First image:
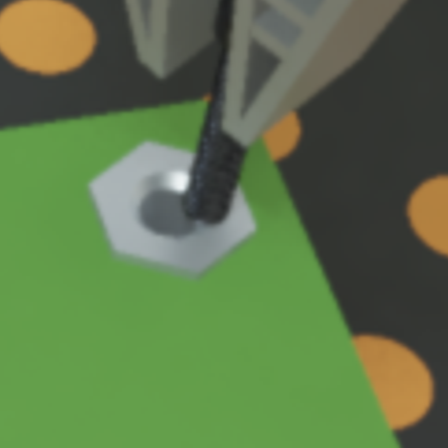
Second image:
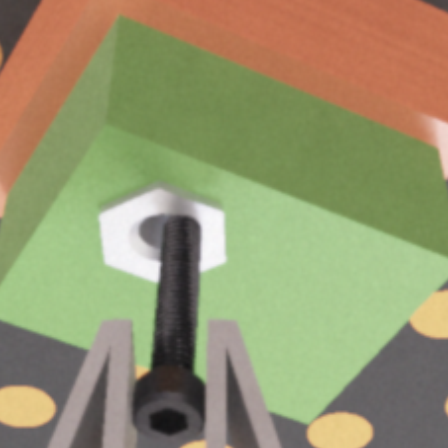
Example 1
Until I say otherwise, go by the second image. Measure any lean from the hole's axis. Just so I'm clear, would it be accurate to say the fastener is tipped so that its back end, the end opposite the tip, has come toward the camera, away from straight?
Yes
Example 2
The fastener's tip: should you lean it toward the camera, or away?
toward
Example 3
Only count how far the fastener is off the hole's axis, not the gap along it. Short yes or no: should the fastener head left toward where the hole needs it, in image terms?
Yes
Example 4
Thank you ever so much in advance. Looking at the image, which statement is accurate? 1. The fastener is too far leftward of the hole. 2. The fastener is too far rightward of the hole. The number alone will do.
2
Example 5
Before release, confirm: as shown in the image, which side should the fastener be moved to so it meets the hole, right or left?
Left
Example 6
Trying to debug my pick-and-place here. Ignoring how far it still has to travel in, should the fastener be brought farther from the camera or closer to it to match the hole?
Farther
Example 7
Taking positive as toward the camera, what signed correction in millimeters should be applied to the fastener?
-2.2 mm
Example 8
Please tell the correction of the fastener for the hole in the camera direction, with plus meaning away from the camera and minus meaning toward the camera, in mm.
+2.2 mm
